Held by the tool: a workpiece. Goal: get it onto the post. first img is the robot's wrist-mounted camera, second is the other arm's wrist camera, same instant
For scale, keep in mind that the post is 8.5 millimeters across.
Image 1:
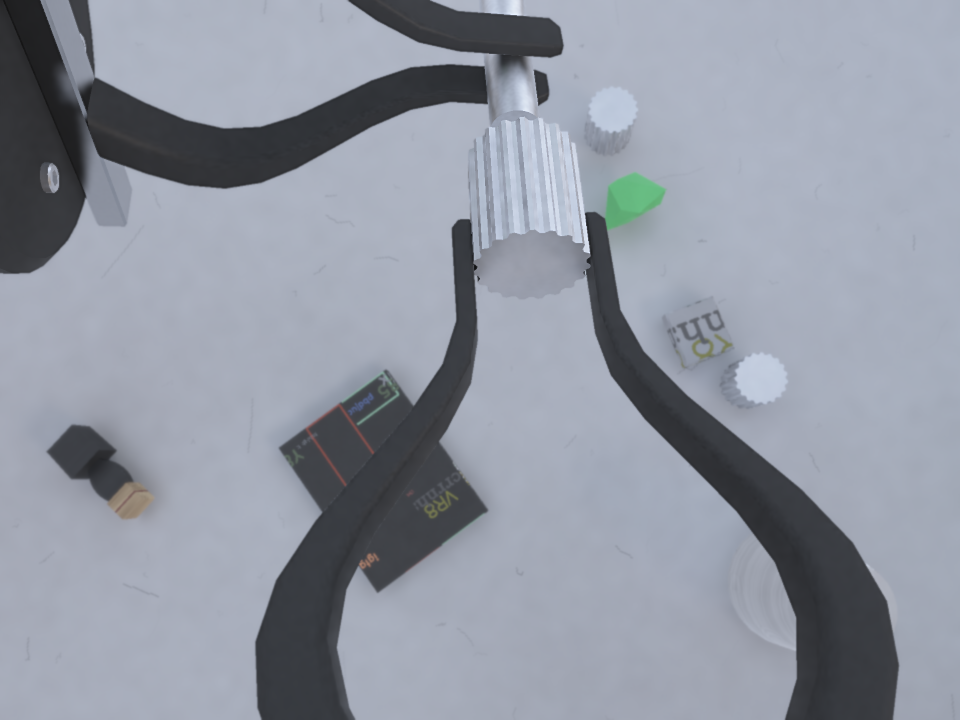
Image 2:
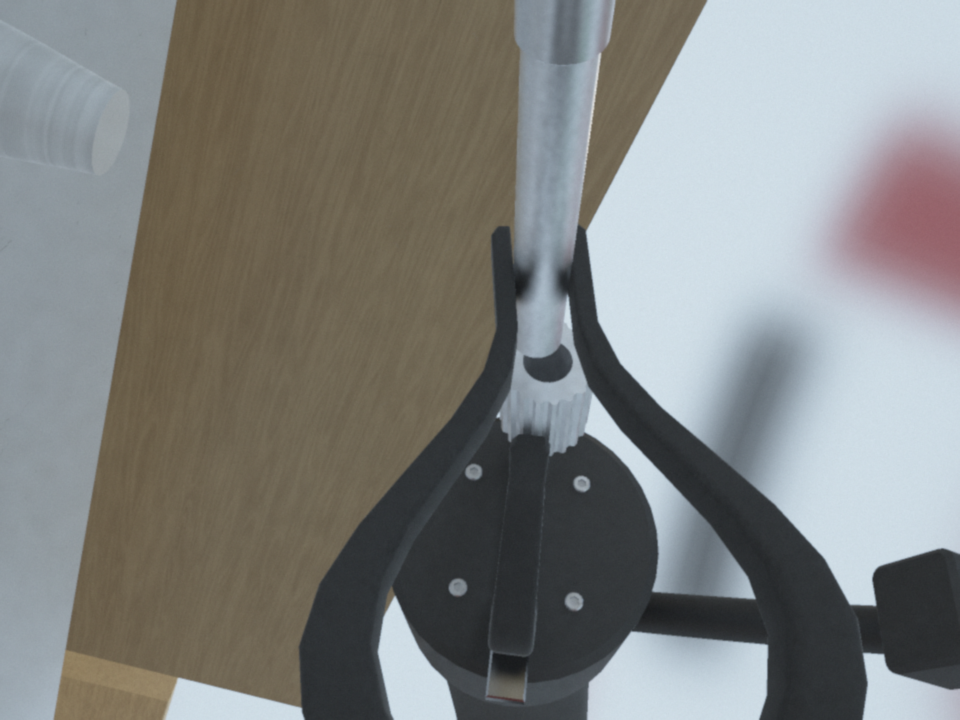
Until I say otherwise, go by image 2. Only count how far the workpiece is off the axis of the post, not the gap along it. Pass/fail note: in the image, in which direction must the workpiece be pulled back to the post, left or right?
Left
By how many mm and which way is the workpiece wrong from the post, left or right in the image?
2.4 mm right
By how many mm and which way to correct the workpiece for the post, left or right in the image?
2.4 mm left
